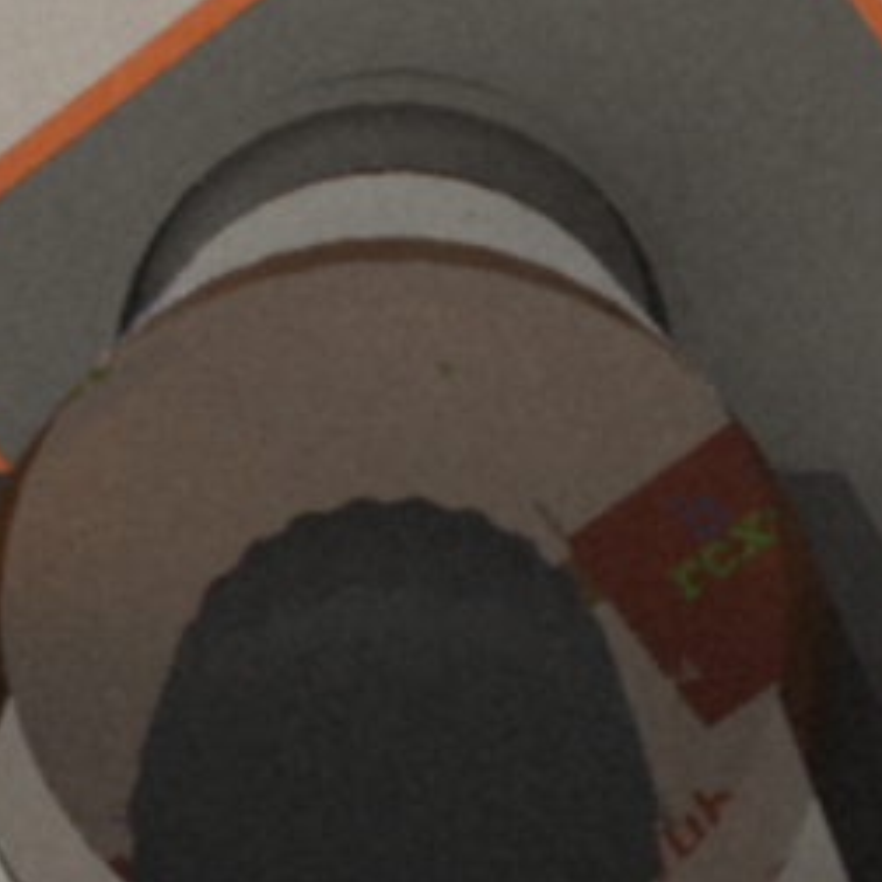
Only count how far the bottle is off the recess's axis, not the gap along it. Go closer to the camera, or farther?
Closer.

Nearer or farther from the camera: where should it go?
nearer
